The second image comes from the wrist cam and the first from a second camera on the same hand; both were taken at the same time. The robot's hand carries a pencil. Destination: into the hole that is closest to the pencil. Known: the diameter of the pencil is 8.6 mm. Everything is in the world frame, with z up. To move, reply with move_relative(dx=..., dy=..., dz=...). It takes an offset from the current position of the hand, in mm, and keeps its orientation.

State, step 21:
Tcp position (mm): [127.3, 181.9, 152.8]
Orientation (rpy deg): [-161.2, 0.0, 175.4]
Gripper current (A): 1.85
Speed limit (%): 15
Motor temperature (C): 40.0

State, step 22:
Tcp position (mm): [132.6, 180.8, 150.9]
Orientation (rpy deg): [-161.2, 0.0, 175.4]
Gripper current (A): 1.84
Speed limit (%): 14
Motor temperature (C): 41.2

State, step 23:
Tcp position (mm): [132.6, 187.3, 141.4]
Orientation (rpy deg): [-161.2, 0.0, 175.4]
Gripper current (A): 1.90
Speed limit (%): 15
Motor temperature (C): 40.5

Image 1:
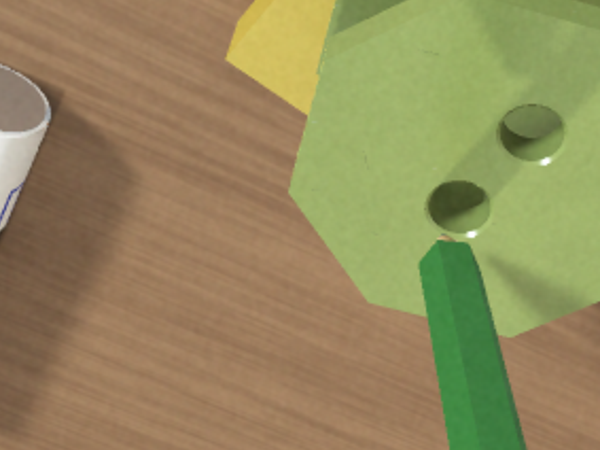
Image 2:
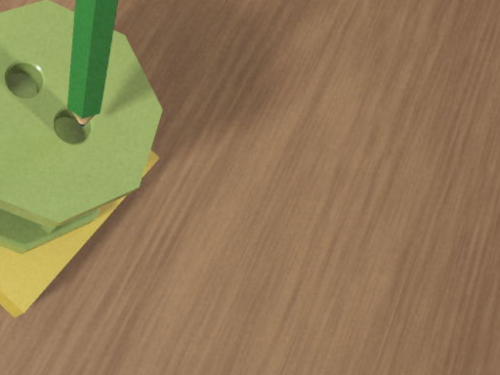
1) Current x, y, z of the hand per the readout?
[132.6, 187.3, 141.4]
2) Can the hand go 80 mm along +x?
move_relative(dx=80.0, dy=0.0, dz=0.0)
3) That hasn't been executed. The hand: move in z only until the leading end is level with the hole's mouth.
move_relative(dx=0.0, dy=0.0, dz=-6.2)
